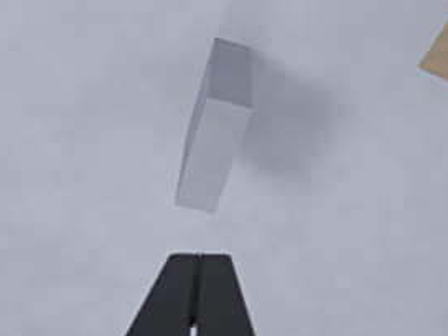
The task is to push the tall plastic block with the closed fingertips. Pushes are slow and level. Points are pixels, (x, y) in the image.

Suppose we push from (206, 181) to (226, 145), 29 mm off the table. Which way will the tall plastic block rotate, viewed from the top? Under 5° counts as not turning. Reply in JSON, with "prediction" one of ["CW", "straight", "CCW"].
{"prediction": "CCW"}
